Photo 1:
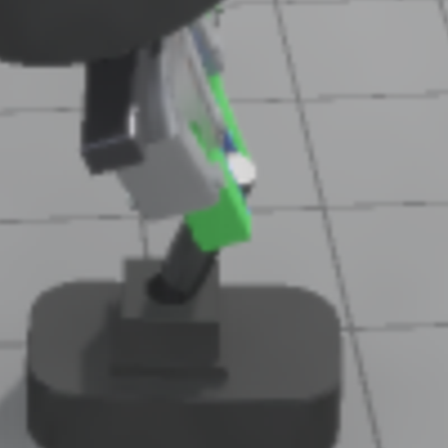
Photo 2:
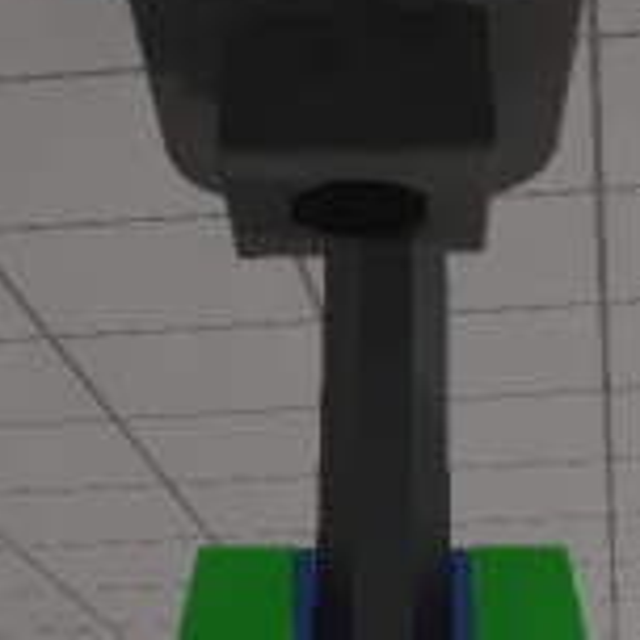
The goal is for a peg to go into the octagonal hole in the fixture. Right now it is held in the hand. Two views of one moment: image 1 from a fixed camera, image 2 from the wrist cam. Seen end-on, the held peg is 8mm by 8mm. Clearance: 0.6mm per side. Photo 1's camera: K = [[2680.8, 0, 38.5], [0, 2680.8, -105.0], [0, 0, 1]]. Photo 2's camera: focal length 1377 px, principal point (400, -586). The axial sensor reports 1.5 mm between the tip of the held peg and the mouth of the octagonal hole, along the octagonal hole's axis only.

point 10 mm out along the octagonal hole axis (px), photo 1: (171, 245)
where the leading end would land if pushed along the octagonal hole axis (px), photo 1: (181, 282)

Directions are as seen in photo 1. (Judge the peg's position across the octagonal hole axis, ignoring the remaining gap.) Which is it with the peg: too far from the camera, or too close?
Too far from the camera, 2 mm.

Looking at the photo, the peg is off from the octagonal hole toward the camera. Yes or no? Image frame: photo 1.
No
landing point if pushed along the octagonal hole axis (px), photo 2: (385, 219)
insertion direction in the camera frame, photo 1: [0.01, 0.85, 0.53]
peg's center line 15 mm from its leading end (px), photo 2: (383, 527)

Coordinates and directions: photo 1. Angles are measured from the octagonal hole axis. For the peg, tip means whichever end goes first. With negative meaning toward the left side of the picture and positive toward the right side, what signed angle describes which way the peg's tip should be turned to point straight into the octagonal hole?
+19°

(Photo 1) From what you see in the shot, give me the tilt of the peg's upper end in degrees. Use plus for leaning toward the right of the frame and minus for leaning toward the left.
19°
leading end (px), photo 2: (386, 243)
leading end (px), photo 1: (181, 275)
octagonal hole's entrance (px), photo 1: (170, 288)

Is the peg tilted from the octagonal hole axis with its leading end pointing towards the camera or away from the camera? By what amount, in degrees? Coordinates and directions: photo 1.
away, 1°
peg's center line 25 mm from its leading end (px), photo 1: (229, 176)
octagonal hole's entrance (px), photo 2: (359, 208)

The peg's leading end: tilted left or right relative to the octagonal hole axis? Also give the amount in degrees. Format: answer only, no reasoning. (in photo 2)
right, 1°

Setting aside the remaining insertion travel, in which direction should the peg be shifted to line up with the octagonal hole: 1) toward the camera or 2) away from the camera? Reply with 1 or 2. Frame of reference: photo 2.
1

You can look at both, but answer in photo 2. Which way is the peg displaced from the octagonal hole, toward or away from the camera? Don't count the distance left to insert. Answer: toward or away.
away
